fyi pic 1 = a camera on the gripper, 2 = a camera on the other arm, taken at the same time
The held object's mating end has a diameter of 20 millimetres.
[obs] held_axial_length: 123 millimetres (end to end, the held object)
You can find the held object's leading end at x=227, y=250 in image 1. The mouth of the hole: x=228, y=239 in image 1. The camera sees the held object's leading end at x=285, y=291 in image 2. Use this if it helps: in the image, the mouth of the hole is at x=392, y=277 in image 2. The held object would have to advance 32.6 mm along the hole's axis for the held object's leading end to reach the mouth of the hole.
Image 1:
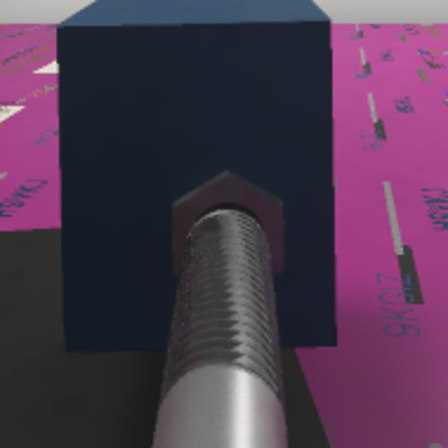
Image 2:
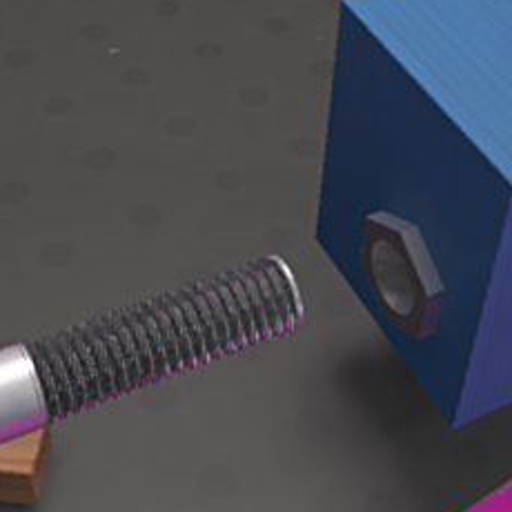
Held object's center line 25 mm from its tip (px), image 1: x=225, y=302
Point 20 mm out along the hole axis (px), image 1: x=228, y=272
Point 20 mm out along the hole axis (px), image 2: x=326, y=303
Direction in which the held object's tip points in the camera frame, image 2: [0.87, -0.26, 0.42]
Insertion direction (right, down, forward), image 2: [0.86, -0.26, 0.43]
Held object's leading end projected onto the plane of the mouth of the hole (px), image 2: x=397, y=249
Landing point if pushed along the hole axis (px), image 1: x=227, y=199
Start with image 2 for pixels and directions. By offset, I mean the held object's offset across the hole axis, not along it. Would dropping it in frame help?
Yes
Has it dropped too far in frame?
No
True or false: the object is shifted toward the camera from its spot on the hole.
True
